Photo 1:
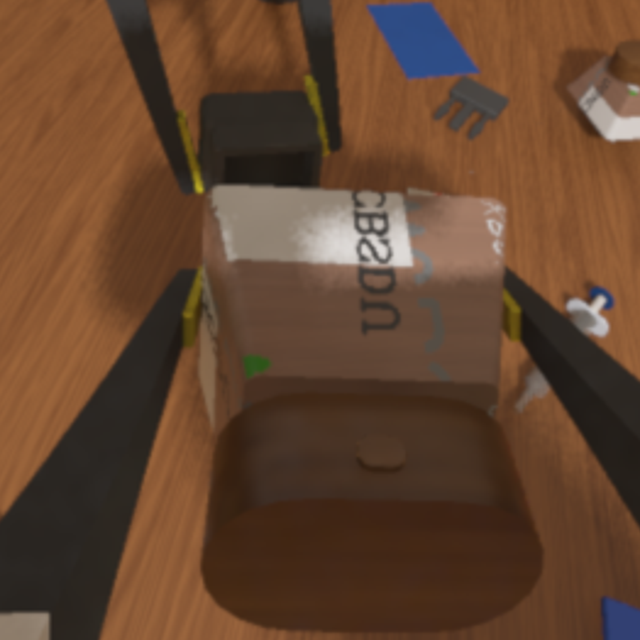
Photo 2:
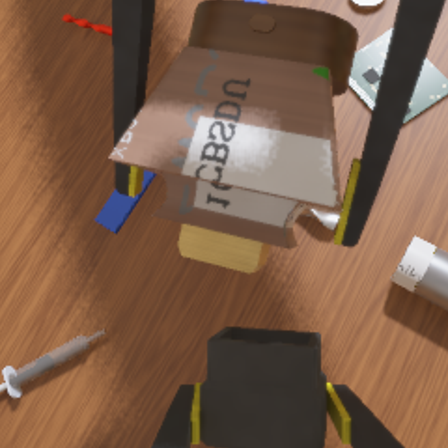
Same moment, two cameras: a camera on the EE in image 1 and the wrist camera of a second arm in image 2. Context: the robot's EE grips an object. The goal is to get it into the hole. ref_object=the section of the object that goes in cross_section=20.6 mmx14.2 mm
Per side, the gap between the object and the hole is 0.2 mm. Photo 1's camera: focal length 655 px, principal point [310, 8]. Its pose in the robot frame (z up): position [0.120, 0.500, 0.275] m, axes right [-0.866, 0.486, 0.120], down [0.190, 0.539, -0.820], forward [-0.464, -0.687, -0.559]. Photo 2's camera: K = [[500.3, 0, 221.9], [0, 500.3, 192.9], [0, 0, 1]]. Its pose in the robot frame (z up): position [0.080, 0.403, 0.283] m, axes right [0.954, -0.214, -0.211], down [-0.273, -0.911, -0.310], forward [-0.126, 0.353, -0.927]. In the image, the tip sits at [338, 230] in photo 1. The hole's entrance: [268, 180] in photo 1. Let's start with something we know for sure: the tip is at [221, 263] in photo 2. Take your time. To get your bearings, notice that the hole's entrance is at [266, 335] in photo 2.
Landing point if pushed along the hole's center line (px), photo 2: [219, 331]
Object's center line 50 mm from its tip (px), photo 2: [264, 74]
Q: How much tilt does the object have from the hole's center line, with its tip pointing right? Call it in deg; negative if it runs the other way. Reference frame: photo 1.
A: 11.0
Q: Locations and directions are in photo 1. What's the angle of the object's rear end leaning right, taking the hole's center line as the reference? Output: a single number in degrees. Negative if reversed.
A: -11.0
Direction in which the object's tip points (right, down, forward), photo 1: [-0.03, -0.35, 0.93]
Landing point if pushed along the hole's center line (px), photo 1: [318, 181]
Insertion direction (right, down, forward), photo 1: [-0.24, -0.37, 0.90]
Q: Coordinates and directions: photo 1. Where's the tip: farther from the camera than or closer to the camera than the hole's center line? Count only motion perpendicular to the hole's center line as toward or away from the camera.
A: Farther
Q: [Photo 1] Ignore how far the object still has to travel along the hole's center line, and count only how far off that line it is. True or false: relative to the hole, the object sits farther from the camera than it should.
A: True
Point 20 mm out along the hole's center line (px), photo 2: [267, 253]
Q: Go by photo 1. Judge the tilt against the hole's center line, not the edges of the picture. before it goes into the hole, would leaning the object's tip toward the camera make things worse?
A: no
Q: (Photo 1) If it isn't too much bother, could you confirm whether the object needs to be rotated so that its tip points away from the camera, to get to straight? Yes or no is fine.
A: No
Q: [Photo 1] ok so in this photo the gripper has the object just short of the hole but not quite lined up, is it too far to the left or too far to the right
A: too far to the right
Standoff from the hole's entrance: 17 mm
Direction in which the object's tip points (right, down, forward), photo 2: [-0.22, 0.98, -0.02]
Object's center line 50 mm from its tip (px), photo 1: [362, 463]
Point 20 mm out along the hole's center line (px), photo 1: [285, 239]
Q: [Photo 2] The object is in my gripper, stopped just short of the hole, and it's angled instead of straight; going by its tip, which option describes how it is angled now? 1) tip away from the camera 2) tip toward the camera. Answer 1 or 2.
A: 1
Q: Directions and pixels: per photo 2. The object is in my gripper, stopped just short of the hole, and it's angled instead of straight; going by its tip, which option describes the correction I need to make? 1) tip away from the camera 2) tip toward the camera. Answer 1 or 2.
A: 2
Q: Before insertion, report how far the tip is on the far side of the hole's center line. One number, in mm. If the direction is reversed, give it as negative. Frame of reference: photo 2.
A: 4
